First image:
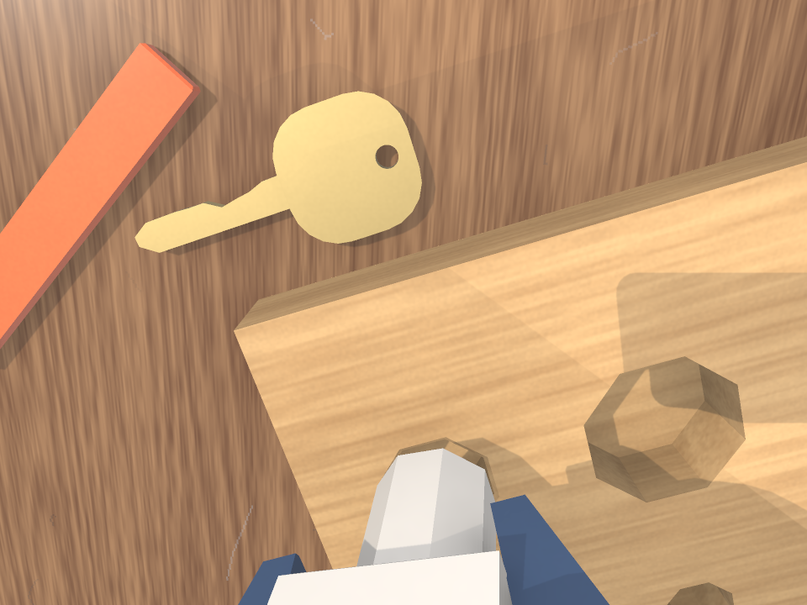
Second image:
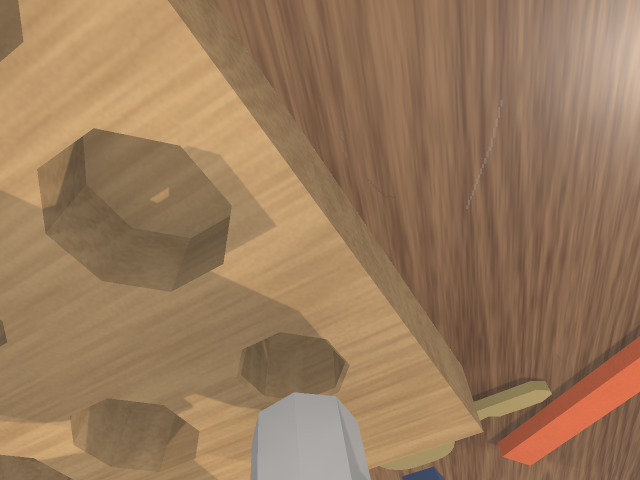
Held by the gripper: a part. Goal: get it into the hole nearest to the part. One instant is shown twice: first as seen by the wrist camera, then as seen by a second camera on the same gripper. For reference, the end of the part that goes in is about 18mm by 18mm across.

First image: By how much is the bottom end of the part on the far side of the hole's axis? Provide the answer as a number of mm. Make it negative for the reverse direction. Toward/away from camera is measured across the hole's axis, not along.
-6
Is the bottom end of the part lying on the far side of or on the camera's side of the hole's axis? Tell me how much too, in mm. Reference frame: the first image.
camera's side, 6 mm
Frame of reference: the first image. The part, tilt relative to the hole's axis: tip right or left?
right
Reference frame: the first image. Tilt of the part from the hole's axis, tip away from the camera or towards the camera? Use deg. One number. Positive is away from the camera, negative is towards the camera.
-8
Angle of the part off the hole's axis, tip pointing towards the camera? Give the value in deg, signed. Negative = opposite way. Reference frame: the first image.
8
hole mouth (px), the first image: [438, 491]
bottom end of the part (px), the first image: [436, 495]
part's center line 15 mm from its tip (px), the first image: [426, 571]
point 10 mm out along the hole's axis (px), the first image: [441, 527]
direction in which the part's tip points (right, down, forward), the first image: [0.14, -0.45, 0.88]
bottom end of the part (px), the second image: [304, 432]
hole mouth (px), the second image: [292, 371]
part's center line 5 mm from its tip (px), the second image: [306, 455]
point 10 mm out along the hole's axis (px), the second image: [290, 419]
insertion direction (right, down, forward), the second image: [-0.01, -0.58, 0.81]
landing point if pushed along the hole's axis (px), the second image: [305, 388]
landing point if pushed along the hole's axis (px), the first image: [433, 463]
